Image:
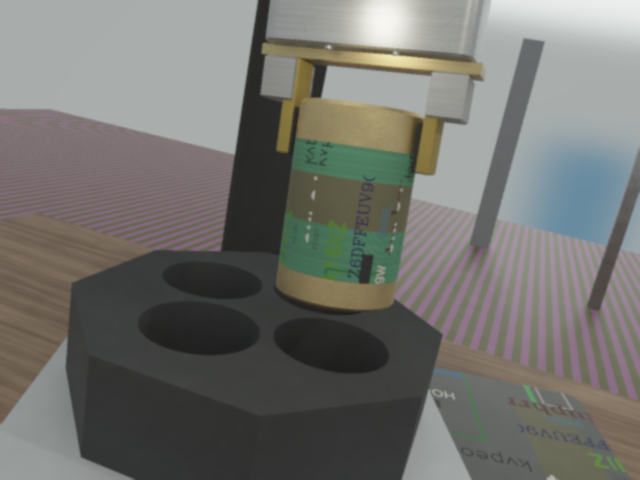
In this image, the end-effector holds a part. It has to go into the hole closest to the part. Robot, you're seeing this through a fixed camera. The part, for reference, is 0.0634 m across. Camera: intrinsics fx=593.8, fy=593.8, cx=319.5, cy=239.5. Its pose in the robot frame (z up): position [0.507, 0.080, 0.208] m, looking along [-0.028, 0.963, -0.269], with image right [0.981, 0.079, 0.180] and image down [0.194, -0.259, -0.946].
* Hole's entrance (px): [331, 343]
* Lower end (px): [334, 294]
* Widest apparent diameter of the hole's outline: 118 px
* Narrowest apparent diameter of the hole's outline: 51 px
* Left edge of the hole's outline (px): [274, 331]
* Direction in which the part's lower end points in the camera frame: [-0.14, 0.98, 0.16]
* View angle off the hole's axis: 65°
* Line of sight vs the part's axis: 76°
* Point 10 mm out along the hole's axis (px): [334, 326]
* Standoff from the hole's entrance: 29 mm
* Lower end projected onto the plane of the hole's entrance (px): [324, 343]
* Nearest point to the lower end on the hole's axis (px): [341, 295]
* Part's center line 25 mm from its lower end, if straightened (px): [343, 250]

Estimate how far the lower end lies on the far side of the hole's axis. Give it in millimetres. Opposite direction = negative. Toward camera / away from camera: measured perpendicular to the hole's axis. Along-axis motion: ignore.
-2

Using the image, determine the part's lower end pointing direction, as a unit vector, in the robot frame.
[0.05, -0.11, -0.99]

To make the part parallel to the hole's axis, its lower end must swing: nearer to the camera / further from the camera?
Further

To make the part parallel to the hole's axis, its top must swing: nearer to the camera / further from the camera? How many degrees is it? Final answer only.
6° nearer

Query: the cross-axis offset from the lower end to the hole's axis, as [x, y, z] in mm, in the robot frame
[3.9, 1.6, 0.0]

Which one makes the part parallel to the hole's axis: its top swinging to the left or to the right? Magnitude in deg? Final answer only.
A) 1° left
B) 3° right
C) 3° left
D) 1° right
B
